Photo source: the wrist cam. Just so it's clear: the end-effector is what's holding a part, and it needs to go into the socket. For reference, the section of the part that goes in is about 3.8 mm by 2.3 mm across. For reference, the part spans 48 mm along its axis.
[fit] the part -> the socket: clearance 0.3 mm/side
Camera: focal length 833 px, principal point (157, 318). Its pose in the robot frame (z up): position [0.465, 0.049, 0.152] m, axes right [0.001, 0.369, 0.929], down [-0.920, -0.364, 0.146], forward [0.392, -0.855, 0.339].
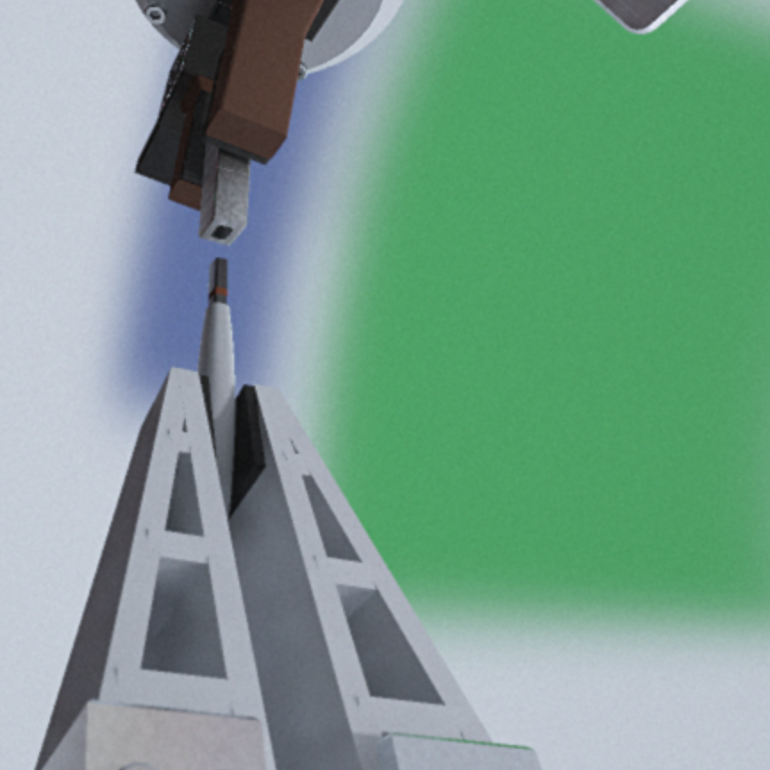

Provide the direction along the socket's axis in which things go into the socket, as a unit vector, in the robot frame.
[0.99, 0.00, 0.10]

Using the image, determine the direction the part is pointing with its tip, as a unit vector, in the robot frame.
[1.00, -0.01, 0.06]

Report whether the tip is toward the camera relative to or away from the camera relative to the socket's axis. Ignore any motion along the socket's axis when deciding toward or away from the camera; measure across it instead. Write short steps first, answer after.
Tip at (218, 262), socket at (221, 232)
Gap along the axis ≈ 1.8 mm
Pushed straight in, it lands at (219, 253)
Its miss has a component of 21.0 px away from the camera
Scale that way ≈ 3.03 px/mm
Offset = 21.0 / 3.03 = 6.9 mm
Answer: Away

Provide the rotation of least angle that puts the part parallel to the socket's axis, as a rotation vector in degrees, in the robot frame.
[0, -2, 1]

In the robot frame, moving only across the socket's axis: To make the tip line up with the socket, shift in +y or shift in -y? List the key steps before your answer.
Move right ≈ 0.2 mm, along [-0.09, 0.40, 0.91]
Move away from the camera ≈ -6.9 mm, along [-0.04, -0.92, 0.40]
y: 0.2 × 0.4 + -6.9 × -0.92 = 6.4 mm
Answer: +y

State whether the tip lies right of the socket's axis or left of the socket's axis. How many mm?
0.2 mm left

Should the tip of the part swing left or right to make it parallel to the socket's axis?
Right

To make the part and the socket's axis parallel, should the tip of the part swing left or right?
Right

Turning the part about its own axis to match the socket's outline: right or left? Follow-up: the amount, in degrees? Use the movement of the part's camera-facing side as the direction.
Unclear from this view: probably between 13° left and 22° right. A closer look or another angle would help.
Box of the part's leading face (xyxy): [209, 256, 227, 268]
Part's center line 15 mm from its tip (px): (216, 342)
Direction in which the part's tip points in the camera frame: [0.06, -0.91, 0.42]
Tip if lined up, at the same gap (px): (221, 242)
